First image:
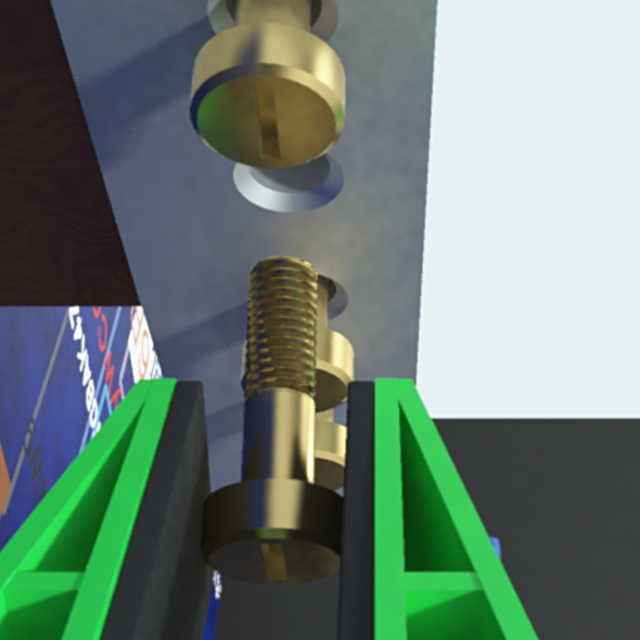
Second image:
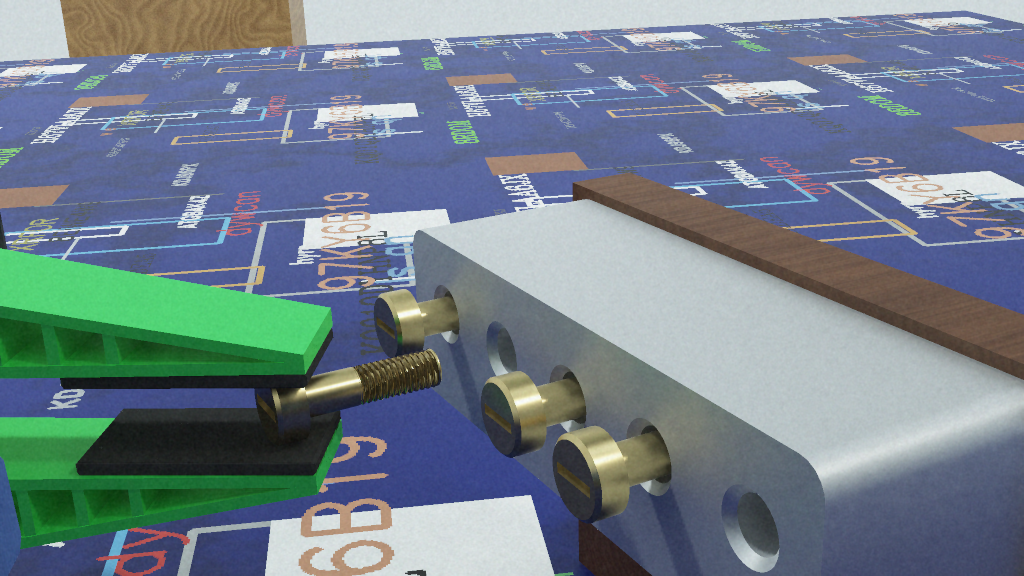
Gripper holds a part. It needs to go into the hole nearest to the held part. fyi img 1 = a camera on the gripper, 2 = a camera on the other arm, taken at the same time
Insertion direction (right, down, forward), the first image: [0.00, -0.87, 0.50]
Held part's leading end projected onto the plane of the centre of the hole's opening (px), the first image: (288, 172)
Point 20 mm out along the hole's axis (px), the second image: (382, 381)
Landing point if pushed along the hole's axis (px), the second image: (498, 351)
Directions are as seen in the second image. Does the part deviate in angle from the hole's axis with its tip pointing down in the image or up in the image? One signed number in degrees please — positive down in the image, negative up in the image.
0
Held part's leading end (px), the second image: (434, 367)
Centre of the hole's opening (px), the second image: (501, 353)
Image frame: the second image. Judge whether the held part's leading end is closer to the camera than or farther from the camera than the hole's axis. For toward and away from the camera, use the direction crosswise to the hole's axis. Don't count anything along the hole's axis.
Farther
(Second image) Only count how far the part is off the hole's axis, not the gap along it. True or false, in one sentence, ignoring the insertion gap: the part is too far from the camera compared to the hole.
True, it is too far from the camera.
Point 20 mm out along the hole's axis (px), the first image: (280, 366)
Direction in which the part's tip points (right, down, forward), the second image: [0.87, -0.19, 0.46]
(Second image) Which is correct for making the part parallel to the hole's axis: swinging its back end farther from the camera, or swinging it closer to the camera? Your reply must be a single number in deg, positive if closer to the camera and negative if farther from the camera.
-1
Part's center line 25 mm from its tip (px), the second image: (276, 405)
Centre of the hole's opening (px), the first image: (288, 178)
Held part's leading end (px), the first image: (283, 273)
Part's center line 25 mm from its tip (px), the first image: (275, 544)
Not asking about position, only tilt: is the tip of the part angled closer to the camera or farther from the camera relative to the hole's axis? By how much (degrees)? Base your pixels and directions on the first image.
Closer, 1 deg
